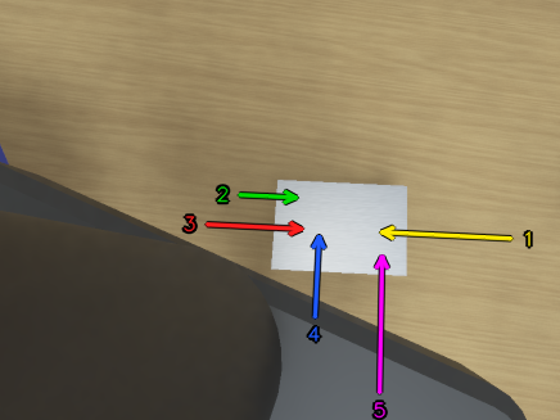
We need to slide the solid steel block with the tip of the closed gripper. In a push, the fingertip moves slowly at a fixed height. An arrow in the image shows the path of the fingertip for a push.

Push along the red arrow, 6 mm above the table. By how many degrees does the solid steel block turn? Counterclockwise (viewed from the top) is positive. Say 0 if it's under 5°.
0
